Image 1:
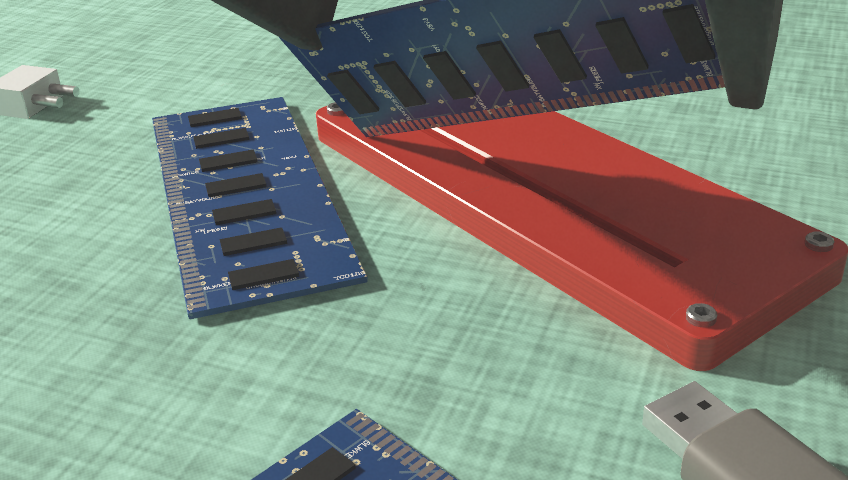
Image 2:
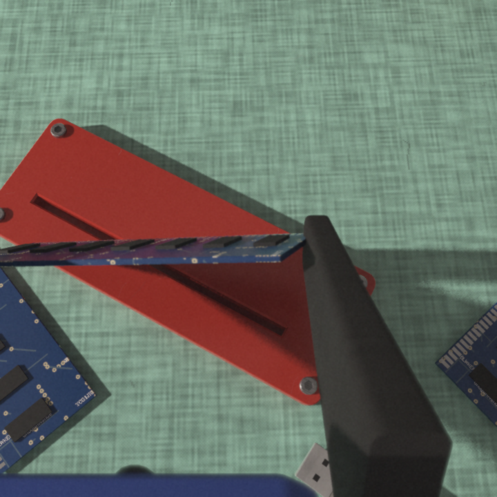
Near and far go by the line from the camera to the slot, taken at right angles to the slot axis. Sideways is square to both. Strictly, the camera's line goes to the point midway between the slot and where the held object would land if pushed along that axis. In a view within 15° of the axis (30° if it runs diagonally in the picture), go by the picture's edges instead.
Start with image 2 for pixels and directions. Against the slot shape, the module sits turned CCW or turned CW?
CCW

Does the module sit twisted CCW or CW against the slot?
It sits twisted 28° CCW.

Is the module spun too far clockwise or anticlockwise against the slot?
anticlockwise

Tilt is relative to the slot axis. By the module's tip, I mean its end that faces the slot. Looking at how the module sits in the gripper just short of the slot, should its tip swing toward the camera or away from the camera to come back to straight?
Its tip should swing 15° toward the camera.

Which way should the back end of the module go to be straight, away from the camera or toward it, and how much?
Away from the camera, 15 degrees.

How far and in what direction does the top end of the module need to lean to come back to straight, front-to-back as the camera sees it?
15° away from the camera

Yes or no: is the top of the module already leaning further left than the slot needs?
yes

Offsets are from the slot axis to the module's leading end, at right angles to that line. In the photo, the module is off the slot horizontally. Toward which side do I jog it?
The left side

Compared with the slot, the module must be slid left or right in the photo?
Left

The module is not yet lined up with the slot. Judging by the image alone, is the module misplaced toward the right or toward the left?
Toward the right
